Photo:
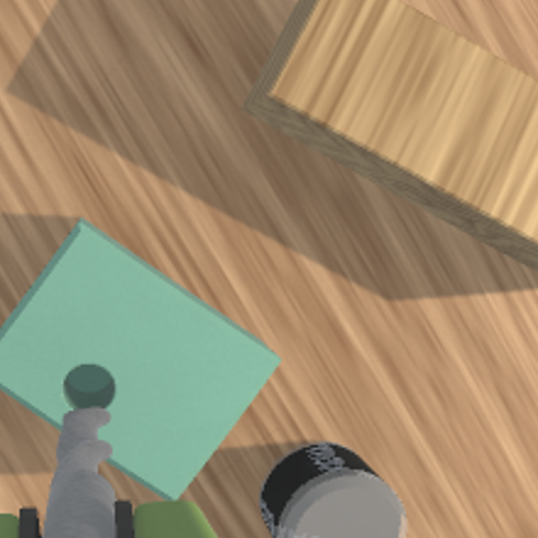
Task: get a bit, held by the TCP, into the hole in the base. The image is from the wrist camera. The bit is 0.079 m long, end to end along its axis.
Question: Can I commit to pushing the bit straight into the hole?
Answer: Yes. It's lined up and straight, so guide it straight in.
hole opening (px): [88, 389]
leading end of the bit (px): [86, 418]
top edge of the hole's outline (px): [88, 364]

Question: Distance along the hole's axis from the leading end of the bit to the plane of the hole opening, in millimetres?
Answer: Hard to tell when looking along the axis: probably 16 to 36 mm. A look from the side would help.
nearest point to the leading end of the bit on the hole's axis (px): [86, 418]
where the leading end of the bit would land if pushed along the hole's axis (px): [88, 389]
